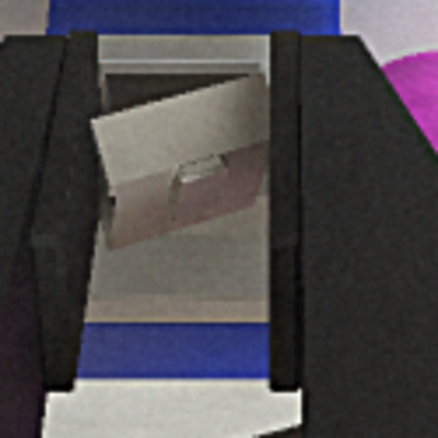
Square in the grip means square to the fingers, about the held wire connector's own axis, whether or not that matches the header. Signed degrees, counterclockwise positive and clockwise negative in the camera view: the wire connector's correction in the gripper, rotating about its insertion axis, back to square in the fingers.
-20.2°
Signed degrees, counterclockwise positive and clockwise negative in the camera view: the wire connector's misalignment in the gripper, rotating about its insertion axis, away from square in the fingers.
20.2°
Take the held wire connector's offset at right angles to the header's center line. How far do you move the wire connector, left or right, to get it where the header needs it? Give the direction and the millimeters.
1.6 mm right
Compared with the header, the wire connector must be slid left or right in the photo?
Right
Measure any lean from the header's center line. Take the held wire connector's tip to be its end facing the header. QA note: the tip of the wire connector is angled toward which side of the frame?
Left
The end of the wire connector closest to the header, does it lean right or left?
It leans left.
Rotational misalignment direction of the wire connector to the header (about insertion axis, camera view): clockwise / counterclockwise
counterclockwise
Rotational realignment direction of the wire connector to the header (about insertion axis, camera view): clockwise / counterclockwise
clockwise
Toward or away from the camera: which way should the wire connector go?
Away from the camera
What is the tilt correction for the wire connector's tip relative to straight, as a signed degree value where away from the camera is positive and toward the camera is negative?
+3.3°
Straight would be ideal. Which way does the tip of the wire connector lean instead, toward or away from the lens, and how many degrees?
Toward the lens, 3.3°
